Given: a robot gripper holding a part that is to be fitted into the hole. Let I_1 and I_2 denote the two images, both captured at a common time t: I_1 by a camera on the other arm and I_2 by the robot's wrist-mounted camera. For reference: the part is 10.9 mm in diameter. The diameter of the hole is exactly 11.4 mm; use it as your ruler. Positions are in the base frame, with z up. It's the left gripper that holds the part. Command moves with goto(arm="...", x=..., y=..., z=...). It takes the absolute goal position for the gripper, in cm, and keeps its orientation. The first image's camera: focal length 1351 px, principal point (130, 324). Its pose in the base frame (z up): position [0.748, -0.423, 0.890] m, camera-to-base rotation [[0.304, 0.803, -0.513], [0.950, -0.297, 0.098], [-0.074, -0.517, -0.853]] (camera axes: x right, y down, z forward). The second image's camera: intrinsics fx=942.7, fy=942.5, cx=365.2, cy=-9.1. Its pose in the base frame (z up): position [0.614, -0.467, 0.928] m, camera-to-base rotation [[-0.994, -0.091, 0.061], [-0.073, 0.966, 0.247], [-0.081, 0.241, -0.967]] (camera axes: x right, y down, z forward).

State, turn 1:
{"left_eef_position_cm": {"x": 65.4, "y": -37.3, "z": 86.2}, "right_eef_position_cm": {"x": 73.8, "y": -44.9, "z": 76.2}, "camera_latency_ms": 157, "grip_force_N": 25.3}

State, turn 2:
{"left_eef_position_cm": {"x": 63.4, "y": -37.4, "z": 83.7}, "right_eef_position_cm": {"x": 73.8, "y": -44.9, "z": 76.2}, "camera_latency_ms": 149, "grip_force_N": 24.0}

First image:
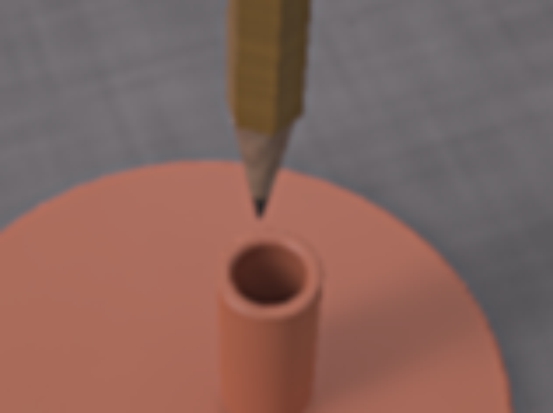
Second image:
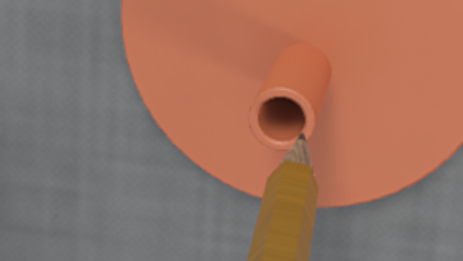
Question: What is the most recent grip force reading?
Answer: 24.0 N
